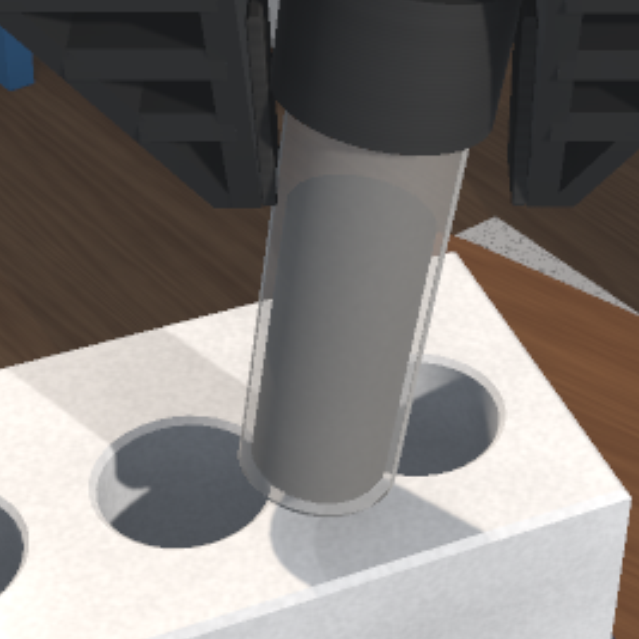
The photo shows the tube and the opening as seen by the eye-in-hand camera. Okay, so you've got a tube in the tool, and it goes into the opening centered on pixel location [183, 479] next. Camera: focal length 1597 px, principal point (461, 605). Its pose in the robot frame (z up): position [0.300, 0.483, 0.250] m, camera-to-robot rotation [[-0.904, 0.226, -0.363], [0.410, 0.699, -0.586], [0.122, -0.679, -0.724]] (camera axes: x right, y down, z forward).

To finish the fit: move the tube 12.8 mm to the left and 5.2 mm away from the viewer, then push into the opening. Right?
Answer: No. Swing the tube's back end 11° to the left and 5° toward the viewer, pivoting on its tip. Then make that move, and push it straight in.
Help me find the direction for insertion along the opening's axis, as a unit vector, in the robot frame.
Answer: [-0.11, 0.00, -0.99]
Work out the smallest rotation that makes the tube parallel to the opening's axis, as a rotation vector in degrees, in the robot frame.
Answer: [-1, 12, 0]
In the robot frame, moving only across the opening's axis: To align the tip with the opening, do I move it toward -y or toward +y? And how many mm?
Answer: 8.3 mm -y
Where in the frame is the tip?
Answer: (316, 470)
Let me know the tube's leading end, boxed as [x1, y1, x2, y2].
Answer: [245, 426, 386, 517]
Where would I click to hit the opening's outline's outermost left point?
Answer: (95, 488)
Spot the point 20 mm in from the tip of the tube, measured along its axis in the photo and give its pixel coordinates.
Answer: (348, 293)
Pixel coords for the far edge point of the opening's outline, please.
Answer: (179, 420)
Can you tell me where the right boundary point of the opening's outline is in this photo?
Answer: (270, 471)
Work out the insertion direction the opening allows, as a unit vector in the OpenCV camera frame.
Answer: [-0.02, 0.65, 0.76]
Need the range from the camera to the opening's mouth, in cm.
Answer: 16.0 cm
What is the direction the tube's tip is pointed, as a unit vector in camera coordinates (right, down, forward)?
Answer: [-0.20, 0.71, 0.67]
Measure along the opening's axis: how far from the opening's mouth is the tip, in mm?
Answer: 4.6 mm
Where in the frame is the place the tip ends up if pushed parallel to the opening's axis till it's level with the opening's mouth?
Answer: (318, 504)
